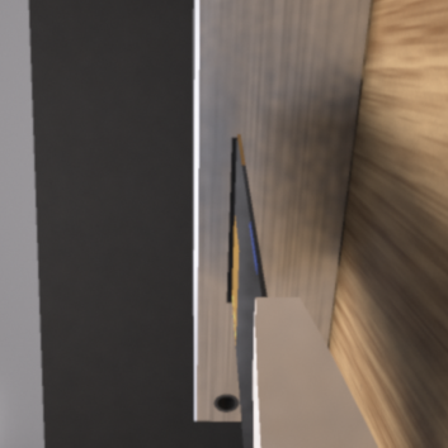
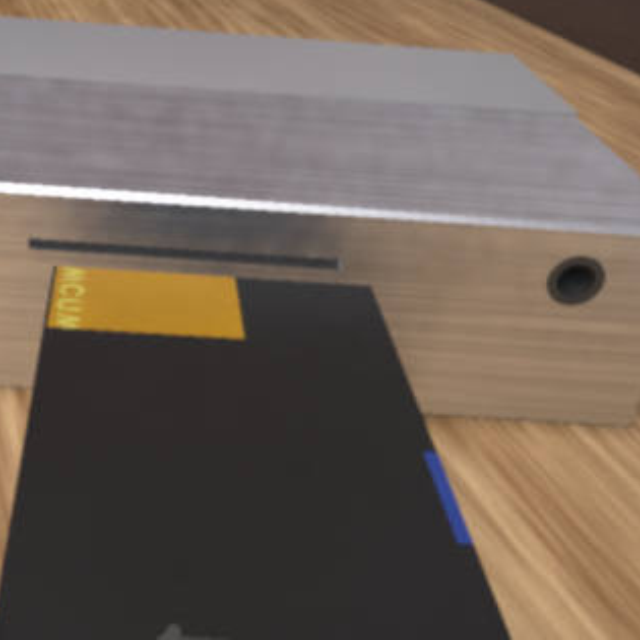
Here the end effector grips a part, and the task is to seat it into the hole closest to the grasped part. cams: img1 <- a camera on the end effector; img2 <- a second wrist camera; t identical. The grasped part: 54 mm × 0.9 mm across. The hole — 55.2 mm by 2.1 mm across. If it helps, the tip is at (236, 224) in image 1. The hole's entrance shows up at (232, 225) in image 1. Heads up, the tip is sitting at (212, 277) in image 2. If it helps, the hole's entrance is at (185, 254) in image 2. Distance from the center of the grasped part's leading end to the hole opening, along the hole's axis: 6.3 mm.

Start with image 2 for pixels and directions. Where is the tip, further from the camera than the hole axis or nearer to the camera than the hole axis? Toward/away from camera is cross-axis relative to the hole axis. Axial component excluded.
Further
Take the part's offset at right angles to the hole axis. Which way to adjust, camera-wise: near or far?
Near.
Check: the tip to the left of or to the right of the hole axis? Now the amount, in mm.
4.2 mm right
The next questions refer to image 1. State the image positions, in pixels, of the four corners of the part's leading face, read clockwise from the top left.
(236, 139), (240, 139), (235, 299), (232, 299)
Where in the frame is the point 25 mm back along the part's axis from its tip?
(242, 281)
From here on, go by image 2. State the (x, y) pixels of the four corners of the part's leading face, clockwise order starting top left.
(61, 265), (362, 284), (361, 289), (61, 270)
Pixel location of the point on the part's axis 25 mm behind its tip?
(223, 368)
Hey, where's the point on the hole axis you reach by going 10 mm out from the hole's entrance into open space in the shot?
(188, 285)
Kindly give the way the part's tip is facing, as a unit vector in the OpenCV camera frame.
[0.01, -0.41, 0.91]
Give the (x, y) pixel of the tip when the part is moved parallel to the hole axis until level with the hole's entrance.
(210, 258)
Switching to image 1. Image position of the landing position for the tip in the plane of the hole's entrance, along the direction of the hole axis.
(234, 212)
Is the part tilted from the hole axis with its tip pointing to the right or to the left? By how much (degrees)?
0°
